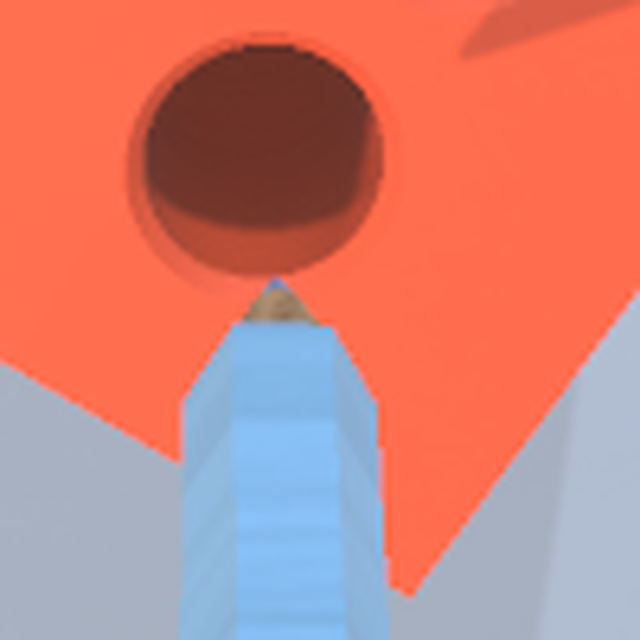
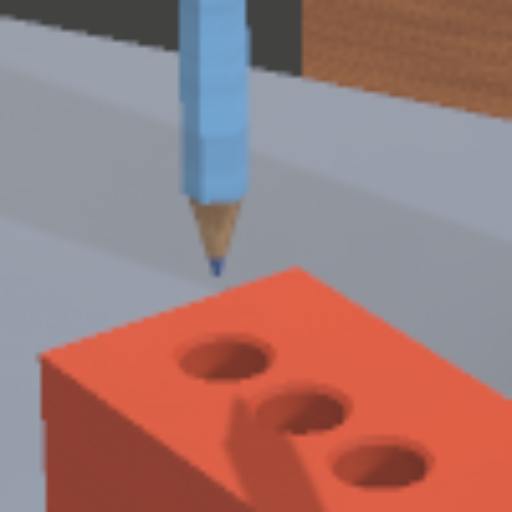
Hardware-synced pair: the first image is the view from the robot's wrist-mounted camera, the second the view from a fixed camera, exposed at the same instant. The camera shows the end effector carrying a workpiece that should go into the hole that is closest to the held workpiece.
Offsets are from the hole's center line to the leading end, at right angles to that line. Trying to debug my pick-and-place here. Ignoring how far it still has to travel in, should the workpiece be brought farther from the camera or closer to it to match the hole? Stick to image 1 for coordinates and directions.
Closer

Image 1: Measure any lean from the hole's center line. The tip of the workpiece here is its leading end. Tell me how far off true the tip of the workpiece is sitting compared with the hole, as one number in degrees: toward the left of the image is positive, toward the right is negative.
-2°

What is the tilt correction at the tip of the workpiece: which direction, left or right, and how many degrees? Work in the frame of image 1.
Left, 2°

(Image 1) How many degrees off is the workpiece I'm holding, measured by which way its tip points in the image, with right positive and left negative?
2°
